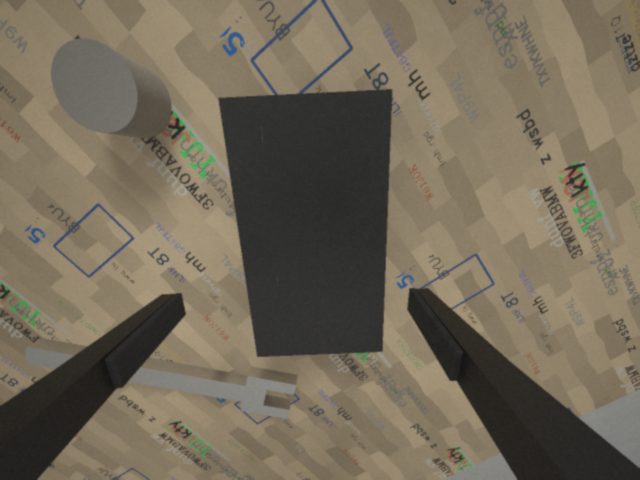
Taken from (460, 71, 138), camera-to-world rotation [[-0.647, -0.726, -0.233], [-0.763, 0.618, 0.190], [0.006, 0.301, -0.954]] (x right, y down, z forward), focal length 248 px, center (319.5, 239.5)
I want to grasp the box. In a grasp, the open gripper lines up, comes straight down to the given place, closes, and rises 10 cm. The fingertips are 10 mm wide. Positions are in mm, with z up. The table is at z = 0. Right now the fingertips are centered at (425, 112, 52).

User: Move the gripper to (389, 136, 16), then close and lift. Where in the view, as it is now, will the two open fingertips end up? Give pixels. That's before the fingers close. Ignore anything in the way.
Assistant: (237, 334) and (387, 331)

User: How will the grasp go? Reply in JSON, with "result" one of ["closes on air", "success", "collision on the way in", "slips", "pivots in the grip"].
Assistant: {"result": "success"}

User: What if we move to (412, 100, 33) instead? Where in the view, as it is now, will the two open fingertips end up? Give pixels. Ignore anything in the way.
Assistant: (243, 285) and (430, 281)

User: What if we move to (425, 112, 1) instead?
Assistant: (228, 256) and (378, 253)
